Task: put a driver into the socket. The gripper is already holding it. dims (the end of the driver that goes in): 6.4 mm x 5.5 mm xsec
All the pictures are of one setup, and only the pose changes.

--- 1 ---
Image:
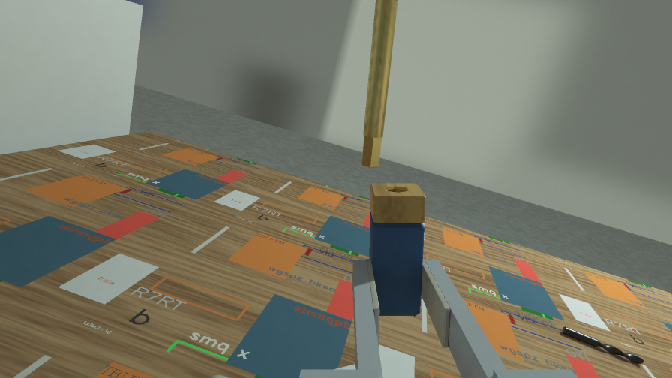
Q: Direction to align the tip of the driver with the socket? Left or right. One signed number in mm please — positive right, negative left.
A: 9.0
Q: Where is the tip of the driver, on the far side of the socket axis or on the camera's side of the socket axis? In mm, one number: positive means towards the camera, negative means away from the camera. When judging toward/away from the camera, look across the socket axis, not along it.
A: 1.2
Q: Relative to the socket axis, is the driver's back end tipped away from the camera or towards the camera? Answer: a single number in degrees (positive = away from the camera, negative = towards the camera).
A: -4
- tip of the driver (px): (370, 165)
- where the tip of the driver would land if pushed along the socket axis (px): (369, 189)
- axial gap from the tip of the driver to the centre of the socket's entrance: 8.1 mm

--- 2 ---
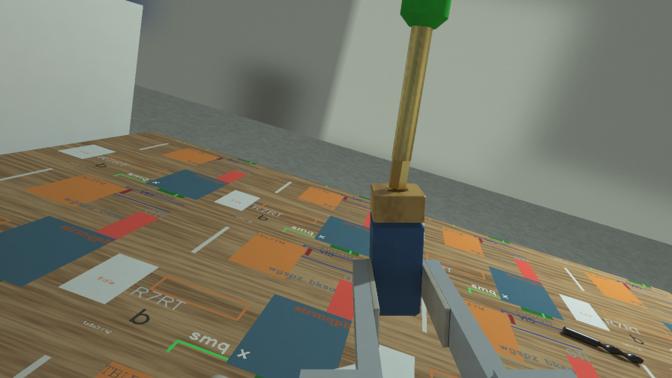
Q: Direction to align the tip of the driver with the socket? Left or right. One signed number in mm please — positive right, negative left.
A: 0.1
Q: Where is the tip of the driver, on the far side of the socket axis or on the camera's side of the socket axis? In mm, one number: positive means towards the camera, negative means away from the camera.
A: -0.1
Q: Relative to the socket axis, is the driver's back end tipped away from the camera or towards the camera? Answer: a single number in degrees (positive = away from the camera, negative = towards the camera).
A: -2
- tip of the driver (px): (396, 187)
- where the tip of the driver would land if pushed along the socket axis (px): (396, 189)
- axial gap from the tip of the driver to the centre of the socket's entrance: 0.5 mm

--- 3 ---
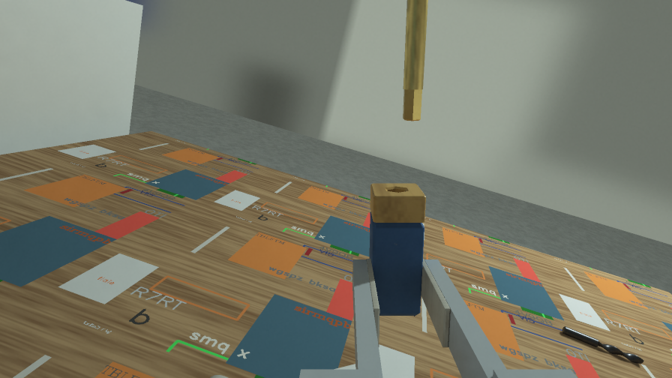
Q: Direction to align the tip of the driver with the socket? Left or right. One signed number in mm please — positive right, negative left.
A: -4.0
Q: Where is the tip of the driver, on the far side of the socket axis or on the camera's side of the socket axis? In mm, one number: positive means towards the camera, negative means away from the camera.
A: -5.8
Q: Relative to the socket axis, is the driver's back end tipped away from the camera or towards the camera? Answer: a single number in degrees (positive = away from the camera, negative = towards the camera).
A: -3
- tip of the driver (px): (411, 119)
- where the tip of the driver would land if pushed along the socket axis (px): (408, 185)
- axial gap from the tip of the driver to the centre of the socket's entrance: 22.6 mm

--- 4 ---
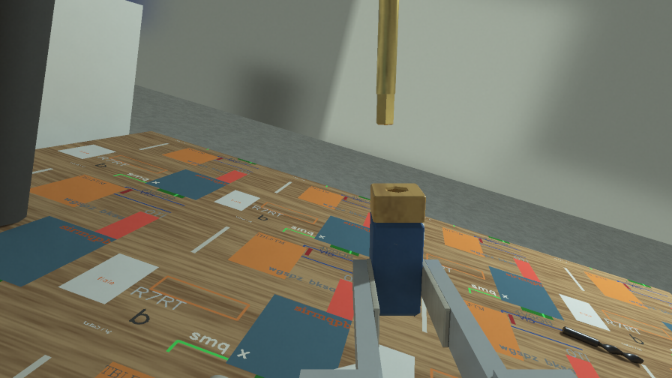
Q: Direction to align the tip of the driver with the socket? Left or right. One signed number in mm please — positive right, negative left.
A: 4.7
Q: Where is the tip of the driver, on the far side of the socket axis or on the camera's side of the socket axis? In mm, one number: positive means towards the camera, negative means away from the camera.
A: -6.2
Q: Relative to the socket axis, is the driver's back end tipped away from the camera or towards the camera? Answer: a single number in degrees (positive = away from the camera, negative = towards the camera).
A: 0
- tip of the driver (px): (384, 124)
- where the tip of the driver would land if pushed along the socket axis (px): (383, 184)
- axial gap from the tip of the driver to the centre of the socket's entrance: 21.0 mm

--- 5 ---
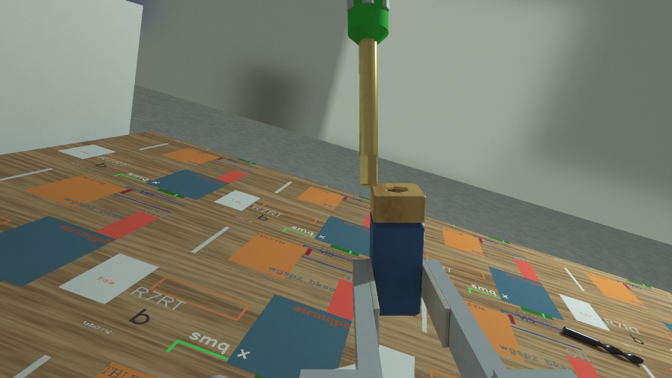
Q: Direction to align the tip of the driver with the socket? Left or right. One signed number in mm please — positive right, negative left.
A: 9.3
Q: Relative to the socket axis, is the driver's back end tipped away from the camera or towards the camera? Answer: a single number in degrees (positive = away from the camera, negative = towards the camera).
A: 20
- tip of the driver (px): (368, 185)
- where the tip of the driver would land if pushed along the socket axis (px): (368, 188)
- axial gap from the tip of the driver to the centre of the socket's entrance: 1.1 mm

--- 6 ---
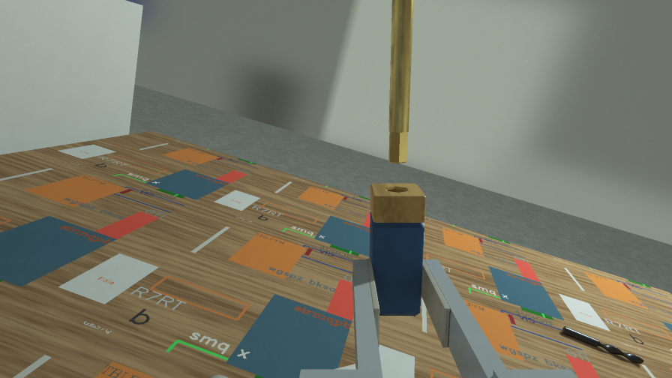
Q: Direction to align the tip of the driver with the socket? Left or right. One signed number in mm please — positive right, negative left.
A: 0.0
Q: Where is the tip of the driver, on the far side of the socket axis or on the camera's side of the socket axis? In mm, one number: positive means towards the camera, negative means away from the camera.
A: 0.0
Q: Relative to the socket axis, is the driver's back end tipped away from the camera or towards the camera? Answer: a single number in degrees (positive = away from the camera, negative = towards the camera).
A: 0
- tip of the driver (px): (397, 161)
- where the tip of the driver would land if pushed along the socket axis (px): (396, 189)
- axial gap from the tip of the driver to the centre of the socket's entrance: 9.3 mm
